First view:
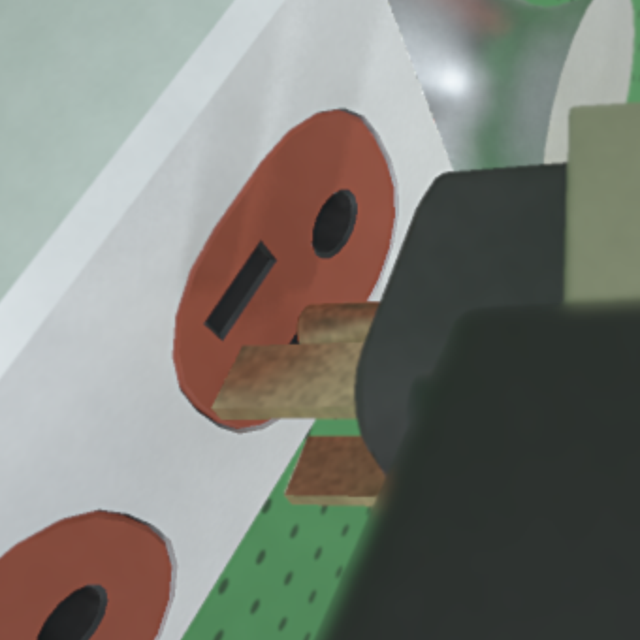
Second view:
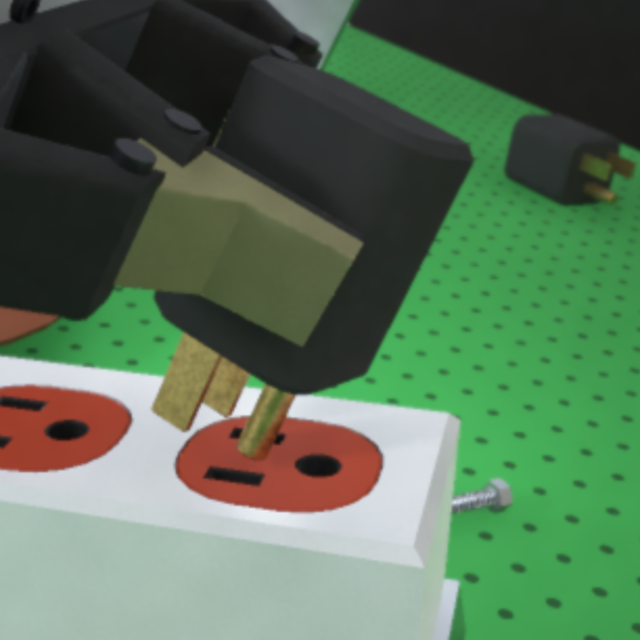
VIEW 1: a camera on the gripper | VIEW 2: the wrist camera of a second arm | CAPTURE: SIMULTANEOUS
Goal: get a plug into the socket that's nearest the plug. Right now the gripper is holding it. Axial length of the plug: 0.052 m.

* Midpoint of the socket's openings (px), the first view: (301, 275)
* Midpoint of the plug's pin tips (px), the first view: (285, 380)
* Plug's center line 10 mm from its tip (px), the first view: (388, 378)
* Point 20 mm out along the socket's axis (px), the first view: (491, 357)
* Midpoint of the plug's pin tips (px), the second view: (218, 432)
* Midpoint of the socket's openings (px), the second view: (279, 460)
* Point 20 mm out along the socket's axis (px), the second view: (282, 335)
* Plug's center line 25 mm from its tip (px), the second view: (287, 282)
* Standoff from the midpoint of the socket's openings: 3.8 mm
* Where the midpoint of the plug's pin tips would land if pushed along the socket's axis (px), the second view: (218, 455)
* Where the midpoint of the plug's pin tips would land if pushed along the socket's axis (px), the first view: (251, 364)
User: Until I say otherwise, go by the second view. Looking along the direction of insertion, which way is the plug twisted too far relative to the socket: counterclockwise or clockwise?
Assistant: clockwise
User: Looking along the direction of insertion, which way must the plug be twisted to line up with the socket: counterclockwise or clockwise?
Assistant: counterclockwise
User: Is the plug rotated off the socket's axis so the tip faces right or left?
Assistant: Left
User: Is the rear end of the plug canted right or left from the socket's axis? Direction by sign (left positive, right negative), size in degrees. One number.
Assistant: -23
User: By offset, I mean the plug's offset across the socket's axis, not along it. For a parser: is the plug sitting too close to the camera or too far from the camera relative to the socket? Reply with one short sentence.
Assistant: It is too far from the camera.
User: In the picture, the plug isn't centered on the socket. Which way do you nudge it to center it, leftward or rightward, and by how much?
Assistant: Rightward, 9.1 mm
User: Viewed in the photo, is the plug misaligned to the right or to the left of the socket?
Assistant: Left
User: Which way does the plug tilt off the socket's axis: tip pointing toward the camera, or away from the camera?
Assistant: Toward
